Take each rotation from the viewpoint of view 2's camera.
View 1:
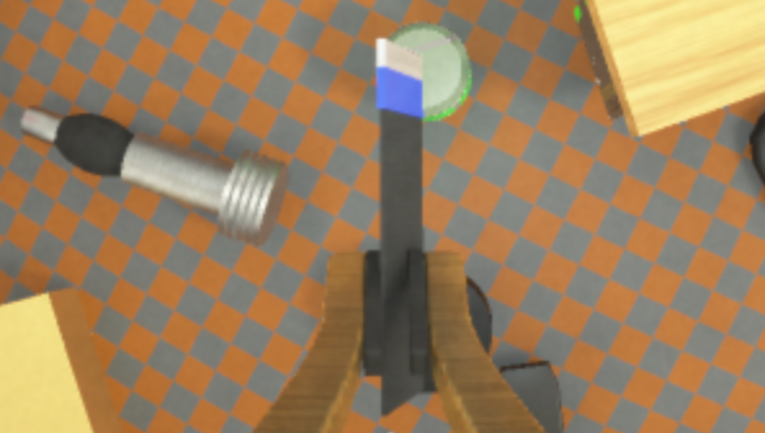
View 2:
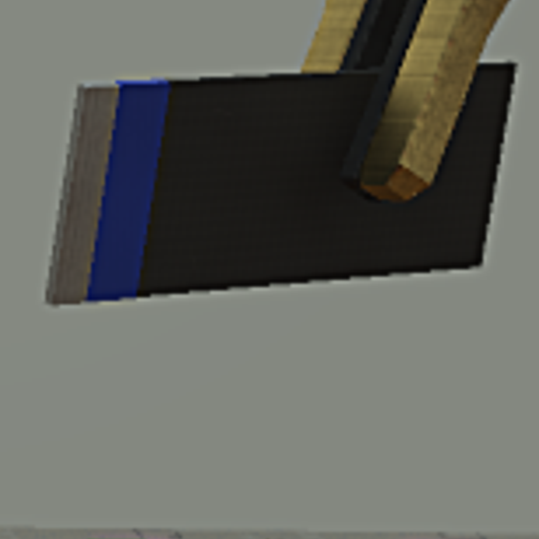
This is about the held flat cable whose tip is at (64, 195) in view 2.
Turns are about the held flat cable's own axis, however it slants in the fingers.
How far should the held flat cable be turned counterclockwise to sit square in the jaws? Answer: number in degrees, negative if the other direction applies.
16
